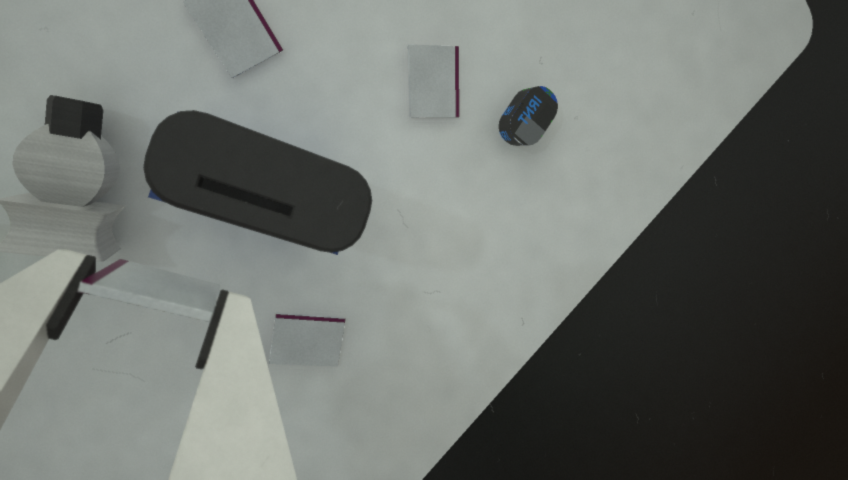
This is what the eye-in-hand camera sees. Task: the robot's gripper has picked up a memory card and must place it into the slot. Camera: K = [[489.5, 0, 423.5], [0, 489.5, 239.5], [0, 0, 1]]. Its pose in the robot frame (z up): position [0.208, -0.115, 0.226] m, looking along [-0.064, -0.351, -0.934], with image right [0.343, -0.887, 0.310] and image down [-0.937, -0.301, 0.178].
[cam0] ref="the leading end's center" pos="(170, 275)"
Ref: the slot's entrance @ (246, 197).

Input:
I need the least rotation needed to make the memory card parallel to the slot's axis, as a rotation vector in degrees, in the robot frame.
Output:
[0, 1, 0]

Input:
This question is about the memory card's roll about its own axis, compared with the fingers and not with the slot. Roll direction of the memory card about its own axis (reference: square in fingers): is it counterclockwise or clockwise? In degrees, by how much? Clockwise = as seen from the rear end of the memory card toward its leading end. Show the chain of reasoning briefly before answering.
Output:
Across its leading end, its midline runs from (119, 262) to (218, 288)
Square in the fingers, that would run from (119, 262) to (218, 288)
So it's rolled about 0°
=> 0°

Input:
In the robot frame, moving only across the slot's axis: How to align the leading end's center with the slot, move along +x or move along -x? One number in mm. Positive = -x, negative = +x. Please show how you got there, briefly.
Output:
Move right ≈ 19.0 mm, along [0.33, -0.94, -0.03]
Move down in the image ≈ -20.2 mm, along [-0.94, -0.33, 0.10]
x: 19.0 × 0.33 + -20.2 × -0.94 = 25.3 mm
=> -25.3

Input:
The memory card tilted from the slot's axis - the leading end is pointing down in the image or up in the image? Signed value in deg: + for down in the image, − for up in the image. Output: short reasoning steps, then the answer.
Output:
Leading end at (170, 275)
30 mm back along its center line: (150, 300)
If it were straight, that would be at (149, 298)
The difference has a component of 2.6 px down in the image
At about 4.92 px/mm, that's 2.6 / 4.92 = 0.5 mm
Its rear end leans asin(0.5 / 30) = 1° that way, so its leading end points up in the image
=> -1

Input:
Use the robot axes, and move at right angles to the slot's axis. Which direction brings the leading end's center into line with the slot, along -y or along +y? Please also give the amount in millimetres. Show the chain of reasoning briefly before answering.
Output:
Move right ≈ 19.0 mm, along [0.33, -0.94, -0.03]
Move down in the image ≈ -20.2 mm, along [-0.94, -0.33, 0.10]
y: 19.0 × -0.94 + -20.2 × -0.33 = -11.2 mm
=> 11.2 mm -y

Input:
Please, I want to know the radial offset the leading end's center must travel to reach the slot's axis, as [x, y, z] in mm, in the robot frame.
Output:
[25.2, -11.3, -2.6]

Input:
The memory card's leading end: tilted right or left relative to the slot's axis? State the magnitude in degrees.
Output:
0°

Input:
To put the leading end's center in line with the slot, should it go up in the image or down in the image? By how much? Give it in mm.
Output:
20.2 mm up

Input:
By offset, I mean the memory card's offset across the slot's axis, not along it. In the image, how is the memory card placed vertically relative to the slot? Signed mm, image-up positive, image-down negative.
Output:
-20.2 mm
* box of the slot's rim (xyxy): [196, 176, 293, 216]
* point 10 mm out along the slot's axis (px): (246, 197)
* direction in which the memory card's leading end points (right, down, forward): [-0.34, -0.10, 0.93]
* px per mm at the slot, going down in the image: 3.7
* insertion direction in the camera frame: [-0.34, -0.08, 0.94]
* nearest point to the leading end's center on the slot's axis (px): (246, 197)
